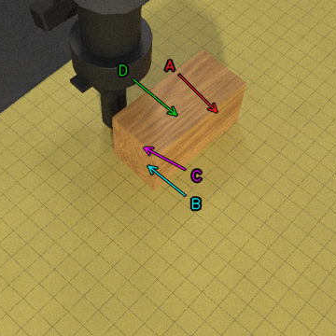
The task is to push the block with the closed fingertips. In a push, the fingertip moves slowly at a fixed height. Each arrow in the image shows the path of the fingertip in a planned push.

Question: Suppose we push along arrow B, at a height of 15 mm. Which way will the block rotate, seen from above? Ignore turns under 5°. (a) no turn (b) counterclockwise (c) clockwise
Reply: c
